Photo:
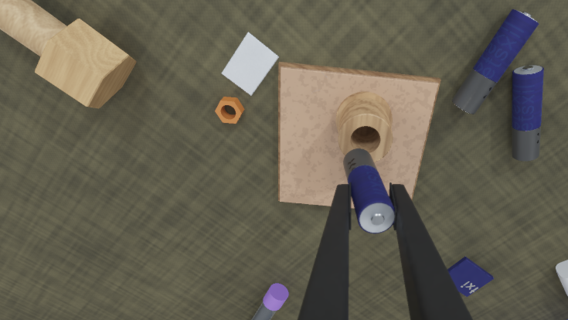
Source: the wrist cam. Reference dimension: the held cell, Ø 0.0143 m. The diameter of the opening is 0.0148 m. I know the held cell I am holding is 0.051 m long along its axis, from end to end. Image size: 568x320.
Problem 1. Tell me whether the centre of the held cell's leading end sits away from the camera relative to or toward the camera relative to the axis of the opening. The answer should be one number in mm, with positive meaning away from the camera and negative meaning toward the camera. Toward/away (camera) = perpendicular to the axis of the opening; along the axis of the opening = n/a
7
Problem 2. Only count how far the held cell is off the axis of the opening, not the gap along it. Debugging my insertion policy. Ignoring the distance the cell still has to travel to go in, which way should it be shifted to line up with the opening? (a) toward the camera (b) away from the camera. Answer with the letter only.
a
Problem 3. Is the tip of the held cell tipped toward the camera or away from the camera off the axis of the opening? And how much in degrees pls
away, 3 deg
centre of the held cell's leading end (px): [357, 161]
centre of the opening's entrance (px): [365, 140]
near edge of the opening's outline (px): [364, 126]
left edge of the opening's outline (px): [350, 140]
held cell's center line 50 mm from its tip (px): [377, 218]
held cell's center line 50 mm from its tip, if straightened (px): [359, 226]
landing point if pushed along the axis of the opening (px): [357, 154]
